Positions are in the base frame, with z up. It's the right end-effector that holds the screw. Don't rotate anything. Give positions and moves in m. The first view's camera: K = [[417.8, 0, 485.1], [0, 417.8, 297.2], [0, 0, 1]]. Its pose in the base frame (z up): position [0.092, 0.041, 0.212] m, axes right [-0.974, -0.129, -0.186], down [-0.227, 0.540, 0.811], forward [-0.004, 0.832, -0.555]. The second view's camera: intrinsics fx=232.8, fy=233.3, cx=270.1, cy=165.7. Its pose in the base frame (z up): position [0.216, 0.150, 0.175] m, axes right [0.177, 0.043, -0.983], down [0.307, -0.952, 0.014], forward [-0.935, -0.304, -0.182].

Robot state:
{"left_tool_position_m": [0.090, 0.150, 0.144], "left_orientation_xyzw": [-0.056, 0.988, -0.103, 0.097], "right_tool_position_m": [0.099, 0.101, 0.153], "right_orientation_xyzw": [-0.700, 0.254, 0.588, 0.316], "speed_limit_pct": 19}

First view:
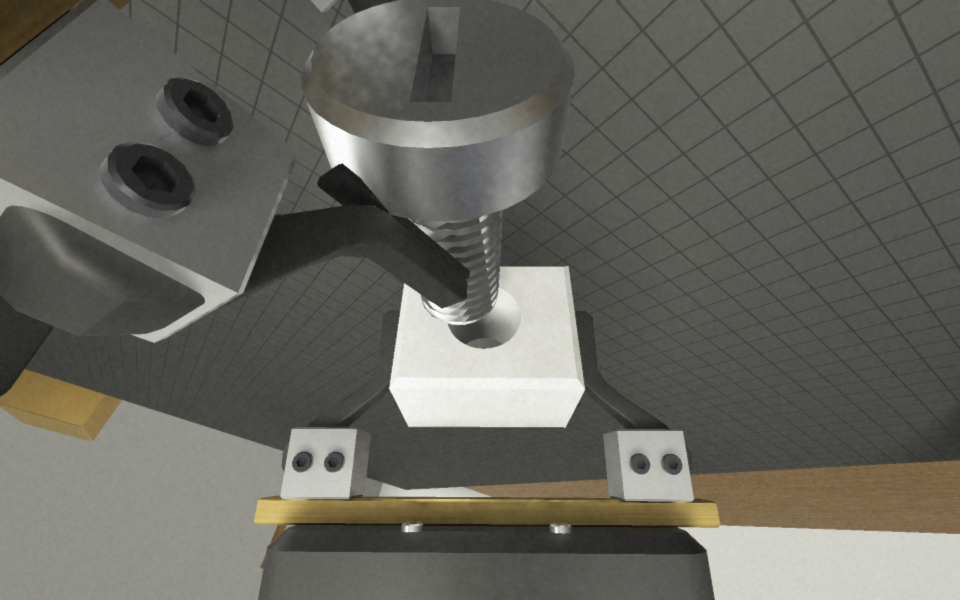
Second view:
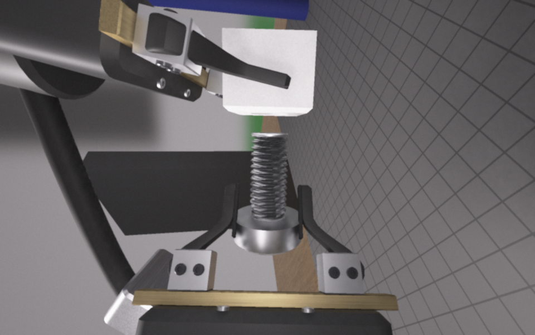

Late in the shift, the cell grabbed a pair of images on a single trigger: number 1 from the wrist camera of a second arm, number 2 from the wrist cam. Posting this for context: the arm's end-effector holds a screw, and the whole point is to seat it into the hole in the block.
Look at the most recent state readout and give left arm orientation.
[-0.056, 0.988, -0.103, 0.097]
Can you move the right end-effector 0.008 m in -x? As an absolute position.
[0.091, 0.101, 0.153]
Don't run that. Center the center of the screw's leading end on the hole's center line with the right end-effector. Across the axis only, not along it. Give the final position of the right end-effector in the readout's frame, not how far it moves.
[0.093, 0.100, 0.152]
